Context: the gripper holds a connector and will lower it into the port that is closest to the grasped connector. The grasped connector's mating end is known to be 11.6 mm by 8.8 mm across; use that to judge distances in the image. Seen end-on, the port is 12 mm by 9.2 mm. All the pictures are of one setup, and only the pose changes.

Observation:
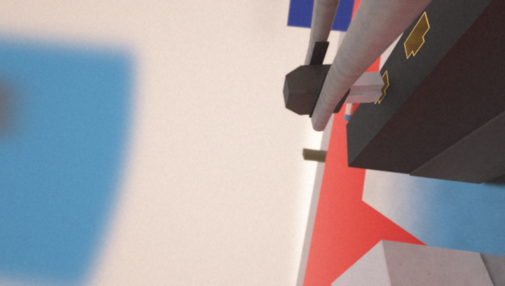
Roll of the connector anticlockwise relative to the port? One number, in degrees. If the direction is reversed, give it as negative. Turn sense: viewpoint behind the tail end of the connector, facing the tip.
0
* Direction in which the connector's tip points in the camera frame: [1.00, -0.06, 0.05]

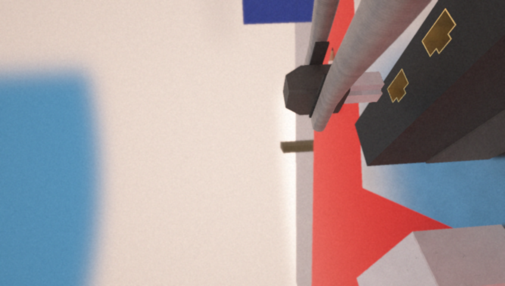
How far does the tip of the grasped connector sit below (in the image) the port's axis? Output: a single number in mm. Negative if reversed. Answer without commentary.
0
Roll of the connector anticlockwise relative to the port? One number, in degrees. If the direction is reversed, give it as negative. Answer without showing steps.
0
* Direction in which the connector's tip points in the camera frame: [1.00, -0.06, 0.05]

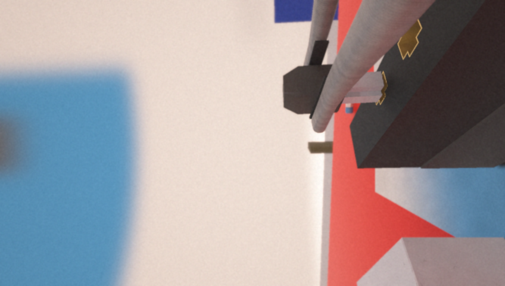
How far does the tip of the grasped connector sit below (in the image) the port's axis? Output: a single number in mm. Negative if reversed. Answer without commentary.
-1
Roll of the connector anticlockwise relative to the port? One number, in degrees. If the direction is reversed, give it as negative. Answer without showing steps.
-6
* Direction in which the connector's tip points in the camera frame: [1.00, -0.04, -0.07]

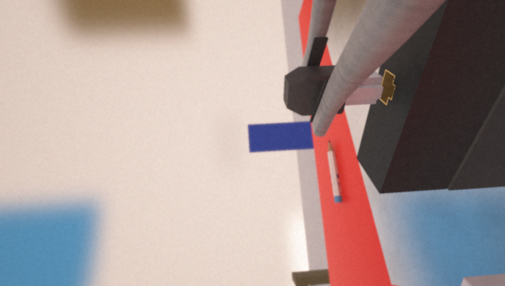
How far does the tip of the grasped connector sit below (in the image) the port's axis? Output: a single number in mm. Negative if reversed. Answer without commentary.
0
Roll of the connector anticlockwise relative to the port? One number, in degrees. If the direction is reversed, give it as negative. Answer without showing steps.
0
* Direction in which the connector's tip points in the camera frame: [1.00, -0.06, 0.06]

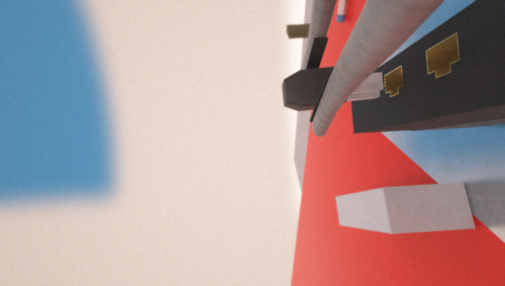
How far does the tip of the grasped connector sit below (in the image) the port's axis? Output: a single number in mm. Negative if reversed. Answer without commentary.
1
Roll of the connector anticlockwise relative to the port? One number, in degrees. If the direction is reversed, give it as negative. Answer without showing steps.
-2
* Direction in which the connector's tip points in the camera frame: [1.00, -0.10, -0.01]

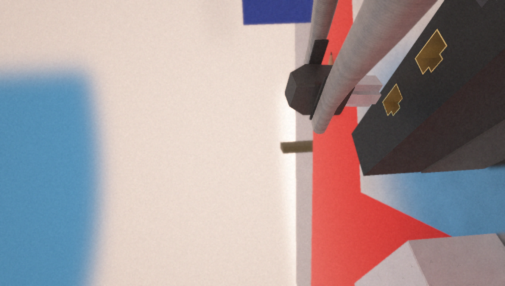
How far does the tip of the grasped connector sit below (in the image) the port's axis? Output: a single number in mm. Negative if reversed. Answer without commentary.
-4
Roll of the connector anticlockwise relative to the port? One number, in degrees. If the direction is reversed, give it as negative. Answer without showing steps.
12
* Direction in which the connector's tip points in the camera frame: [0.98, -0.03, 0.22]

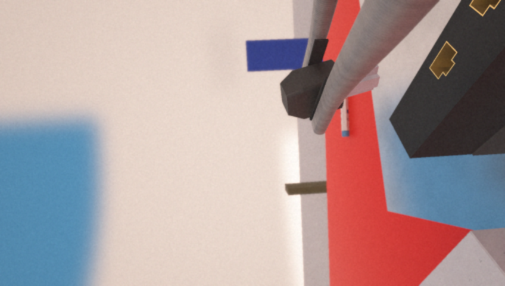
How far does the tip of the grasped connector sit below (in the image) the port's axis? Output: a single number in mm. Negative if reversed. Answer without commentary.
4
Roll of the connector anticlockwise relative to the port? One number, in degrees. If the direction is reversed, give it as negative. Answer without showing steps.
2
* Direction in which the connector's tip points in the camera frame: [0.96, -0.28, 0.02]

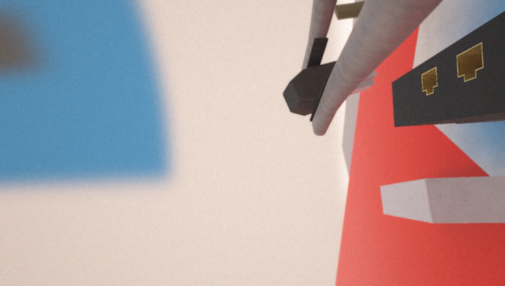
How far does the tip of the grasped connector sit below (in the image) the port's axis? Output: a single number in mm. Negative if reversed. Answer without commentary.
-4
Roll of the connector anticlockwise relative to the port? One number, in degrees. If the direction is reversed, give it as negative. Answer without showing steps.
14
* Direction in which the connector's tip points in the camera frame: [0.91, -0.30, 0.28]
